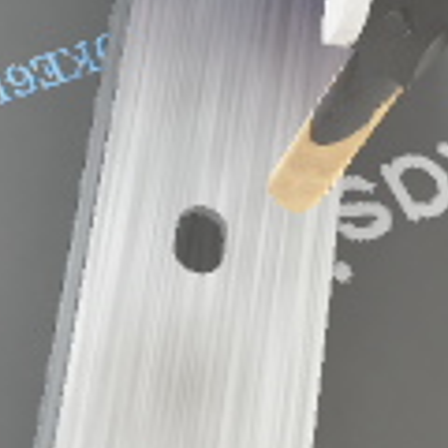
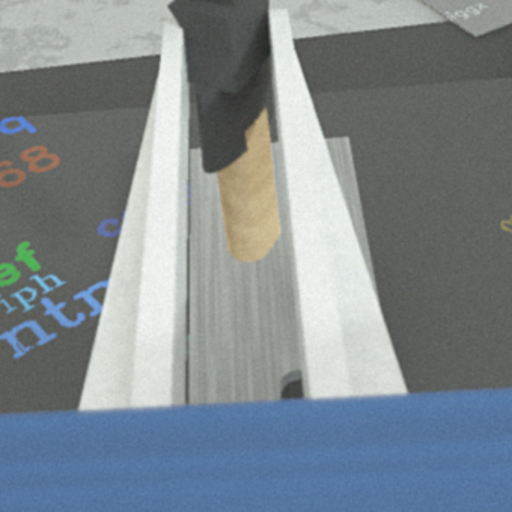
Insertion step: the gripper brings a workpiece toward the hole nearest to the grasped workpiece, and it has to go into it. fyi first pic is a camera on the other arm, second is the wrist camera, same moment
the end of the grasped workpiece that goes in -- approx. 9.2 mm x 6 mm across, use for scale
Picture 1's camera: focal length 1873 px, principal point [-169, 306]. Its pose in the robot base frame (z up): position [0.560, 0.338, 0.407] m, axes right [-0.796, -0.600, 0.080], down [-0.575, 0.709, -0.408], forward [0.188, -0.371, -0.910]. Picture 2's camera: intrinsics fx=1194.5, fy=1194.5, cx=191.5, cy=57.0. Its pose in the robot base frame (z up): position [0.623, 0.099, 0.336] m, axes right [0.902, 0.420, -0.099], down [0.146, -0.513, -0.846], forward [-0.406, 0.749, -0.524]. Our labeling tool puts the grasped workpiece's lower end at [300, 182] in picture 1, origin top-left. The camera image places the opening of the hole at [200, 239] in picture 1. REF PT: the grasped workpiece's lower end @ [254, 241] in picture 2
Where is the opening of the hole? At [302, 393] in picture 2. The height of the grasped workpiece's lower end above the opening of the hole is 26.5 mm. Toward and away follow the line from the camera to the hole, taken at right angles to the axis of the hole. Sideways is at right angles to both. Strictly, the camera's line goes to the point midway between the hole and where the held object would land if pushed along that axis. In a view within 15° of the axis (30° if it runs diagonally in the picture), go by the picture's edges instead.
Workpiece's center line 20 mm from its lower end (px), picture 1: [364, 87]
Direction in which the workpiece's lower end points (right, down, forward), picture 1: [-0.11, 0.43, 0.90]
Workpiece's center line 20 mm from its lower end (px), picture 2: [240, 129]
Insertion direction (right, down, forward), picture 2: [0.10, 0.85, 0.52]
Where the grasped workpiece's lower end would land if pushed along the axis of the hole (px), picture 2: [266, 372]
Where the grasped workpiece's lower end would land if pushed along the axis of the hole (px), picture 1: [235, 280]
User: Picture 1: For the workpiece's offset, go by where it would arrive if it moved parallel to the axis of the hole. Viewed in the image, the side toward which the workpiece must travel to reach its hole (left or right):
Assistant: Left
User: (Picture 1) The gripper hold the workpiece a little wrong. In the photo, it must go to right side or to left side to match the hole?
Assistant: Left side
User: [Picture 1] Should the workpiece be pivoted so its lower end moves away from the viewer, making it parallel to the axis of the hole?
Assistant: Yes
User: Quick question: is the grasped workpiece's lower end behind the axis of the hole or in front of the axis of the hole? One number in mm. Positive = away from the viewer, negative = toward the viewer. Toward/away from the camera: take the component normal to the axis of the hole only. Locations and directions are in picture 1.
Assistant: -2.5
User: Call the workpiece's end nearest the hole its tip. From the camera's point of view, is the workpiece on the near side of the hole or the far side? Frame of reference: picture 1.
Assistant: The near side.
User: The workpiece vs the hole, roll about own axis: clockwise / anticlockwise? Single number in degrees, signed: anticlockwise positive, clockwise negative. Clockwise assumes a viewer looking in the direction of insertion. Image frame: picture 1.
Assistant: -30
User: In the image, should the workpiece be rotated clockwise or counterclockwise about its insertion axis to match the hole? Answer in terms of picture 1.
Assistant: counterclockwise
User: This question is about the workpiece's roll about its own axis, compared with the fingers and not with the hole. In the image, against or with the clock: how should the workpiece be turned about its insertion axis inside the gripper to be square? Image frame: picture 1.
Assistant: against the clock
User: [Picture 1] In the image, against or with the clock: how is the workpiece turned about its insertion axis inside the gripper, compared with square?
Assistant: with the clock
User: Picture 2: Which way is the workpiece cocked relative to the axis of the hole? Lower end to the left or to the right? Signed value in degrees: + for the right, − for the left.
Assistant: 1
